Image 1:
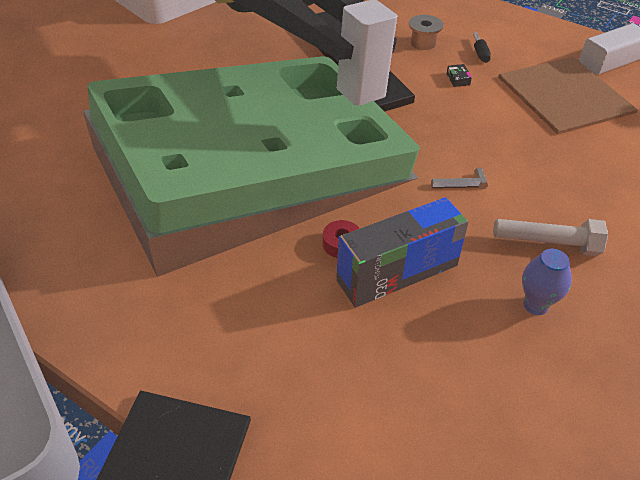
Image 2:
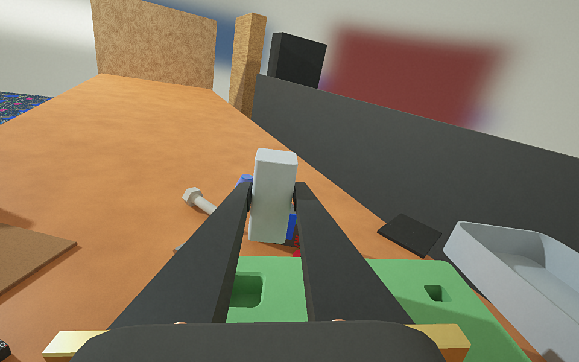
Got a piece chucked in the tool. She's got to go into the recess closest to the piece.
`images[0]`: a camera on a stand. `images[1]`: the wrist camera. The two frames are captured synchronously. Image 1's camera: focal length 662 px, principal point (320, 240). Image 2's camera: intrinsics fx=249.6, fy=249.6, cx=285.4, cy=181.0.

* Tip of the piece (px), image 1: (361, 92)
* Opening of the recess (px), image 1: (361, 129)
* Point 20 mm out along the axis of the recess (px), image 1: (367, 104)
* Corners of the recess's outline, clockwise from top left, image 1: (334, 121), (367, 116), (388, 137), (354, 143)
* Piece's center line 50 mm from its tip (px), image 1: (369, 16)
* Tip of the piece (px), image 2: (267, 231)
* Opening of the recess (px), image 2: (241, 288)
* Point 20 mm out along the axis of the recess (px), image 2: (240, 265)
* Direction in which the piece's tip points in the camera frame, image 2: [-0.14, 0.91, 0.40]
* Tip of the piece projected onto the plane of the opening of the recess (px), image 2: (268, 275)
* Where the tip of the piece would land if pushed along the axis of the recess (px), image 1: (349, 143)
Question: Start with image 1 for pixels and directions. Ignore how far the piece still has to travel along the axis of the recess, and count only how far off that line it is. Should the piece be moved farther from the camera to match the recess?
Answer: Yes
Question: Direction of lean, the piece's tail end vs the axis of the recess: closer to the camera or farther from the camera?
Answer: Closer
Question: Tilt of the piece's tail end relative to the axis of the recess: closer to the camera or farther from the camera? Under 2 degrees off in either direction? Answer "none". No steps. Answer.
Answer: Closer
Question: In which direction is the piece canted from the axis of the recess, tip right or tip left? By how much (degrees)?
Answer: Right, 6 degrees
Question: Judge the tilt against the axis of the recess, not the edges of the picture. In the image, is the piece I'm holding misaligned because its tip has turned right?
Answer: Yes
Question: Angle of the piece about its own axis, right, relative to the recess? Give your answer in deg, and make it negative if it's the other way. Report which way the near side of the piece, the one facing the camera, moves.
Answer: 3
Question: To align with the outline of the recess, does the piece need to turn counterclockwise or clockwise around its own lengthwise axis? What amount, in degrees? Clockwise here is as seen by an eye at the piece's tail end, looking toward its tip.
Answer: Clockwise, 3 degrees
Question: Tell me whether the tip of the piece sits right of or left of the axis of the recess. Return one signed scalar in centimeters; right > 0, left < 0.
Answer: -0.57
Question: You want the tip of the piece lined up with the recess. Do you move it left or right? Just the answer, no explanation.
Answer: Right
